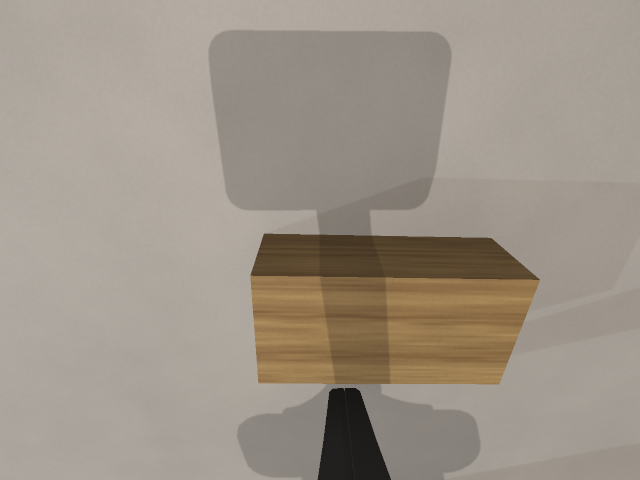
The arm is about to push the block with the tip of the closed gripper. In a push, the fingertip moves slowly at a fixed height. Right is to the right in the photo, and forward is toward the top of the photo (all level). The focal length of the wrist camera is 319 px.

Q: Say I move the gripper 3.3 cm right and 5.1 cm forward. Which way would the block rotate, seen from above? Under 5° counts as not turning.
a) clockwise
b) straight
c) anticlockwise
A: c
